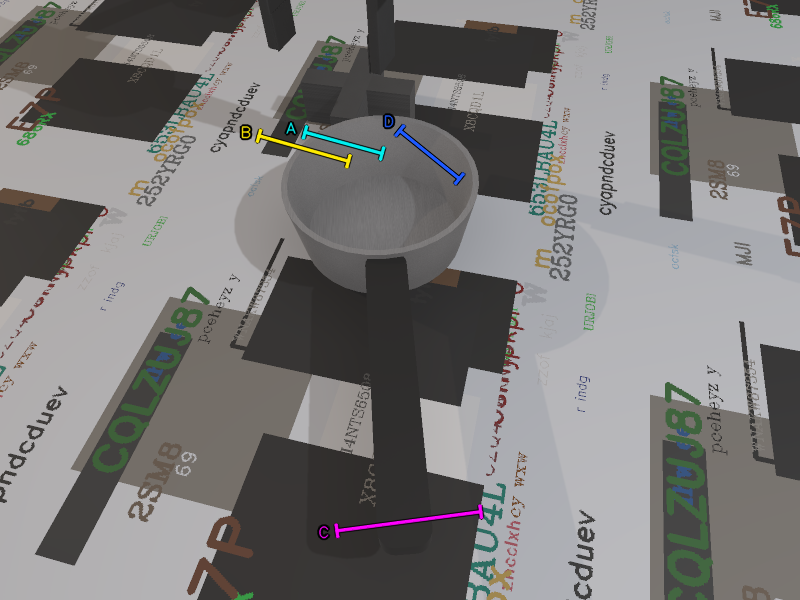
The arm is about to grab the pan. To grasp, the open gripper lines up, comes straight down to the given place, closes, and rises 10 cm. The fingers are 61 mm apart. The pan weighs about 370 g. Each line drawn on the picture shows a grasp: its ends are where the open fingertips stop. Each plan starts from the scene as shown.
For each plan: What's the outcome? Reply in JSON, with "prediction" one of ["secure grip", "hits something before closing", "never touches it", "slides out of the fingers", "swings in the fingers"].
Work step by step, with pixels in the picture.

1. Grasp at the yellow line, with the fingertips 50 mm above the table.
Open fingertips: (259, 135) and (348, 161)
Way in: clear.
Between the pads: nothing. They close 5 mm short of it.
Answer: {"prediction": "never touches it"}

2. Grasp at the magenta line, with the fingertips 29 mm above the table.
Open fingertips: (336, 530) and (480, 511)
Way in: clear.
The fingers overlap it by 12 mm from their tips.
Width at the pads: 22 mm
Once gripped, the pads press on it head-on.
Weight: about 370 g
Center of mass: (383, 227), 175 mm horizontally from the middle of where it's gripped
That's more twist than the pads can resist.
Answer: {"prediction": "swings in the fingers"}
